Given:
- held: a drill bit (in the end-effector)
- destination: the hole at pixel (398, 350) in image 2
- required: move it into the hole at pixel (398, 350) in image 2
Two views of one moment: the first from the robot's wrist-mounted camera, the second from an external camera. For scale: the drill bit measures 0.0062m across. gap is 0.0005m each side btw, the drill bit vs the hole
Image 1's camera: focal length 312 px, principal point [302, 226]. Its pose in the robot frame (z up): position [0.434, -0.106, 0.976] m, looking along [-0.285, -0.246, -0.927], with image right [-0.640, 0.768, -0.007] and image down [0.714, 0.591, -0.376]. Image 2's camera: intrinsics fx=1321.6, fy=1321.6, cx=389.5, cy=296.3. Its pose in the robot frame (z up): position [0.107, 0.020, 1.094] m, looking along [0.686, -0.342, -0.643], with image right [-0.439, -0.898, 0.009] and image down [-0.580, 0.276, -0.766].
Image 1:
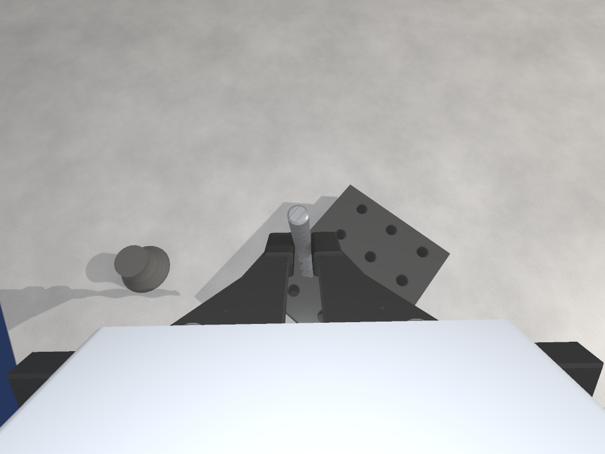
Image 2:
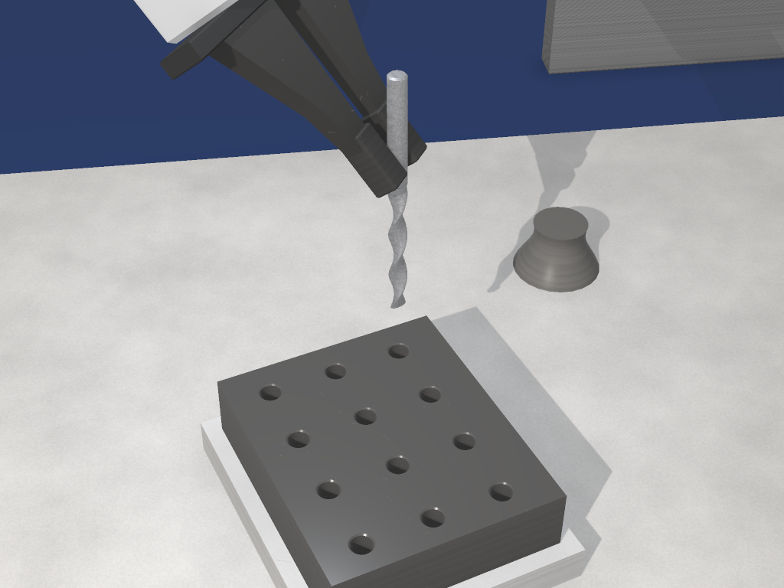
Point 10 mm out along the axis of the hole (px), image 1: [292, 287]
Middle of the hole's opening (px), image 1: [293, 290]
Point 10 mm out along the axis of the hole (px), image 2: [399, 329]
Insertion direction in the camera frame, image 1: [0.01, 0.38, 0.93]
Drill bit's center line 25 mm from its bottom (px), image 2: [397, 241]
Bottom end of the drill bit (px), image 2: [398, 304]
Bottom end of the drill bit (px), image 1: [307, 274]
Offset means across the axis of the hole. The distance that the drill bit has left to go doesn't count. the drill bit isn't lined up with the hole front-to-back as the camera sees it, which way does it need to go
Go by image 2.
back, away from the camera
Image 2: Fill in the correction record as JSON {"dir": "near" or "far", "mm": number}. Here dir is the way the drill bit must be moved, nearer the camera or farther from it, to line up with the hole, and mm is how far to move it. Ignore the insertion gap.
{"dir": "far", "mm": 9.1}
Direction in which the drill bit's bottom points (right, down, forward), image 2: [0.01, 0.80, 0.60]
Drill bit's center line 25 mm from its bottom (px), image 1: [305, 263]
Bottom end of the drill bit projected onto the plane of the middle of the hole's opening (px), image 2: [396, 368]
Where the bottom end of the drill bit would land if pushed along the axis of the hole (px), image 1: [307, 285]
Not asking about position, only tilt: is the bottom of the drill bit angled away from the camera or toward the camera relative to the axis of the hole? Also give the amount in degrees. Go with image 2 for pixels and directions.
2.9° toward
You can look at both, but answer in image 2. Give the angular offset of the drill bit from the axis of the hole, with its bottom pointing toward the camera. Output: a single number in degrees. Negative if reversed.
2.9
